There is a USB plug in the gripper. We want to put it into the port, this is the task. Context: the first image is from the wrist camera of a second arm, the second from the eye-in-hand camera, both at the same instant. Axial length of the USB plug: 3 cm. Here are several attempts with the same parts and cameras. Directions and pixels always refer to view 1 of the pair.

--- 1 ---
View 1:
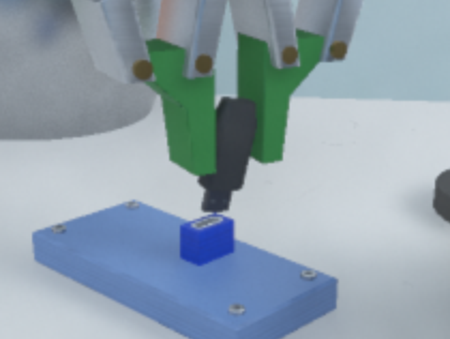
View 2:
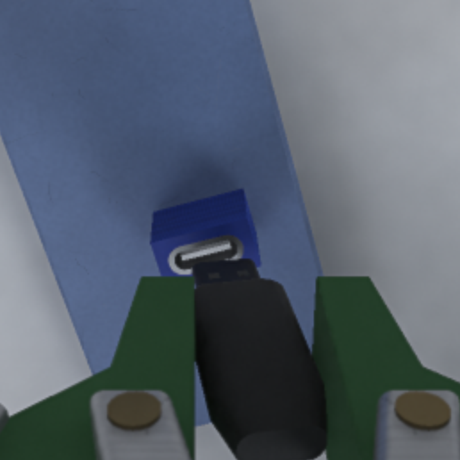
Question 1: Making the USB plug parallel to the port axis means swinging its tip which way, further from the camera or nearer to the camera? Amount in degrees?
Nearer, 2°
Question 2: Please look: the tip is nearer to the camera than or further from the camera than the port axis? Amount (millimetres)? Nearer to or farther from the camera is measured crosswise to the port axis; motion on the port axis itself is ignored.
Further, 0.9 mm
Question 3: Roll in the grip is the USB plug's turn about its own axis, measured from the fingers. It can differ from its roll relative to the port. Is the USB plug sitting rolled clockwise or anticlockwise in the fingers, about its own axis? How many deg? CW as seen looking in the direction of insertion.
Clockwise, 1°
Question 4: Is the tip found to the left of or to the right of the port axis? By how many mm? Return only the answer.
Right, 1.9 mm
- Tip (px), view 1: [214, 210]

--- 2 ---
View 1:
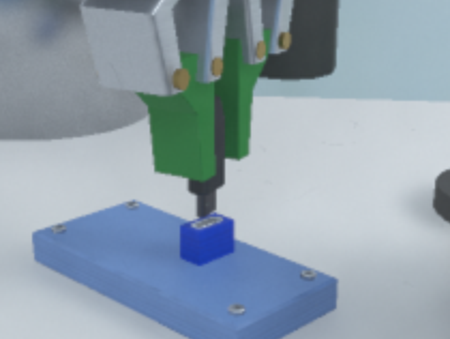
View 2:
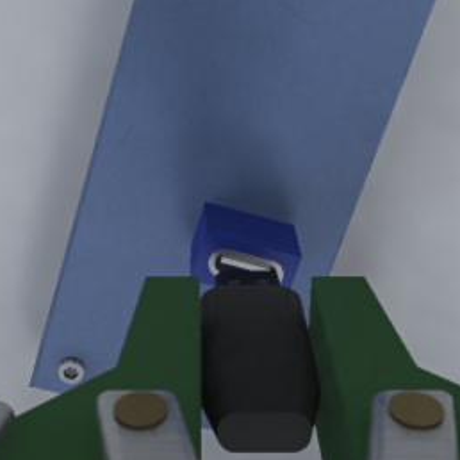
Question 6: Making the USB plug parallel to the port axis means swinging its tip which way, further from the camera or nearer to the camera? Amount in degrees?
0°
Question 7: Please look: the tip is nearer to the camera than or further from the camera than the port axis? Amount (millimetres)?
0.0 mm
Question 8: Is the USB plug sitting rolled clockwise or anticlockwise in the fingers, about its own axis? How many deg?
0°
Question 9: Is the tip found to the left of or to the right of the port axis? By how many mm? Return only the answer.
Left, 0.1 mm
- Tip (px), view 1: [206, 213]

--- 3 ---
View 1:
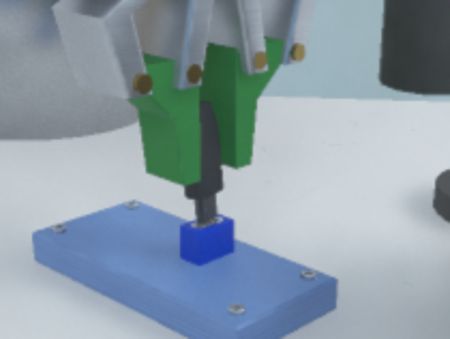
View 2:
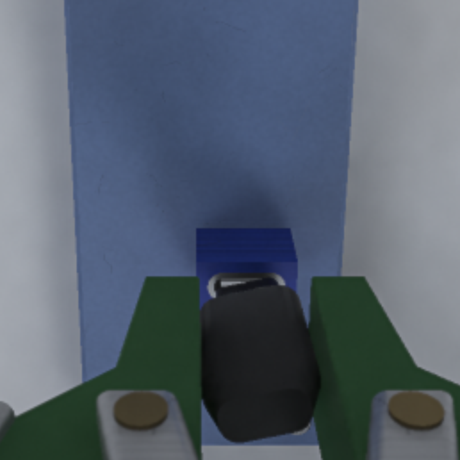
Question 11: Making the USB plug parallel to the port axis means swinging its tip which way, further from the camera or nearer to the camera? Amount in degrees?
Further, 5°
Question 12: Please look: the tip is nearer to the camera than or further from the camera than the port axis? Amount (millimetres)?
0.0 mm
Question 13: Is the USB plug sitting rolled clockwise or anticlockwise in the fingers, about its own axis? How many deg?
Anticlockwise, 12°
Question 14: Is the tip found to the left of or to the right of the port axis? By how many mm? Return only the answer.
0.0 mm
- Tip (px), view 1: [207, 219]

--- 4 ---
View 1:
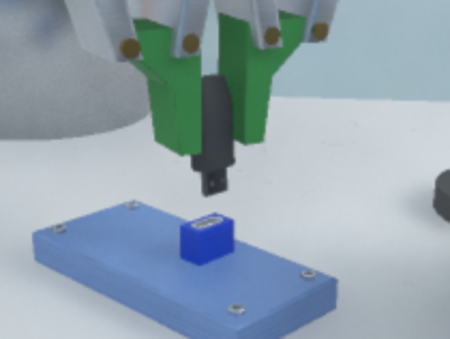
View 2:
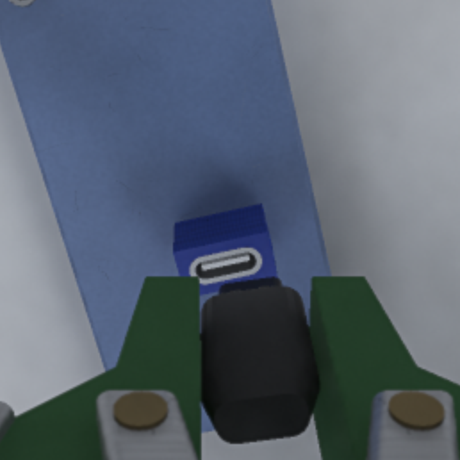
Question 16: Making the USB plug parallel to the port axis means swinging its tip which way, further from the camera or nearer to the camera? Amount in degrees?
Further, 4°
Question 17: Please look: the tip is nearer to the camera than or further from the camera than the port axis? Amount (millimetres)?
Further, 2.1 mm
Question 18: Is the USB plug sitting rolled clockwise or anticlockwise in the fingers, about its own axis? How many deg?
Anticlockwise, 9°
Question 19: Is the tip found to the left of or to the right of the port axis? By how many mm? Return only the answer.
Right, 2.2 mm
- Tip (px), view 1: [215, 193]

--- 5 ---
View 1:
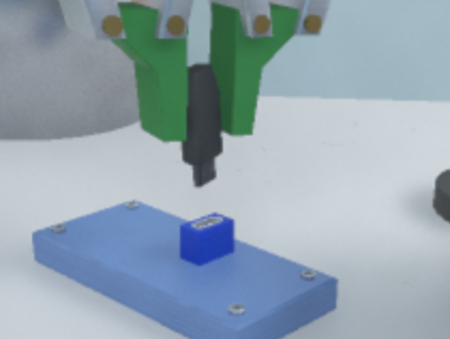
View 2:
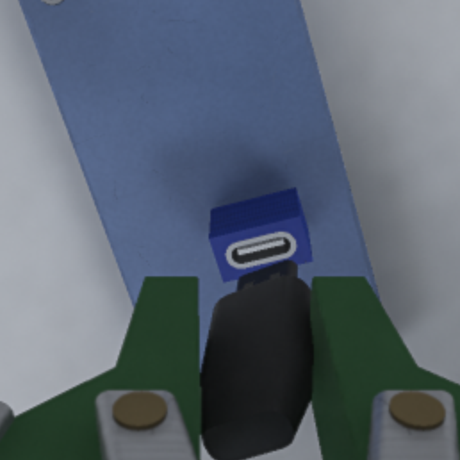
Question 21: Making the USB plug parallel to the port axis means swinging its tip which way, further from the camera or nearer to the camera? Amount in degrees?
Nearer, 4°
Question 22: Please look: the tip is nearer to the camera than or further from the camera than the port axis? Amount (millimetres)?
Further, 2.2 mm
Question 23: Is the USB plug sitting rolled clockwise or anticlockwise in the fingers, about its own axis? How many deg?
Anticlockwise, 27°
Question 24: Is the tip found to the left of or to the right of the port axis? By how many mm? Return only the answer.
Left, 0.4 mm
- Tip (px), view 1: [205, 182]

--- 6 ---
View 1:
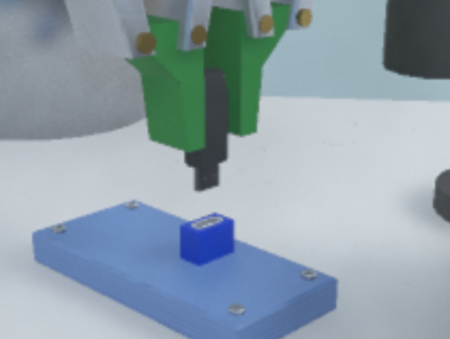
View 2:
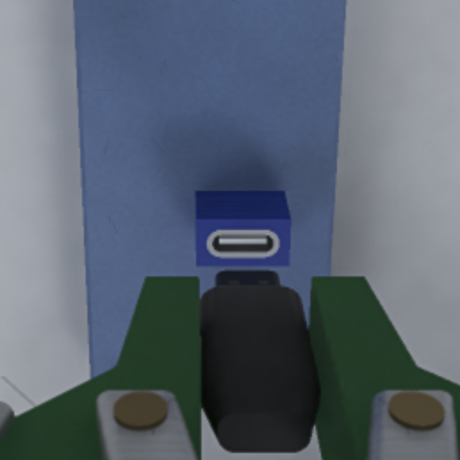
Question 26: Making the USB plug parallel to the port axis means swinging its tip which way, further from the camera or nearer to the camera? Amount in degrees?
0°
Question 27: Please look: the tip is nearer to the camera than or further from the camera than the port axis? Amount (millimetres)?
0.0 mm
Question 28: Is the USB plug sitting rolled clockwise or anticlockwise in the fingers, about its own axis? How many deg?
0°
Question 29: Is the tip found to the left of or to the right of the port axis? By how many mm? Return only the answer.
0.0 mm
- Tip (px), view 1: [206, 188]
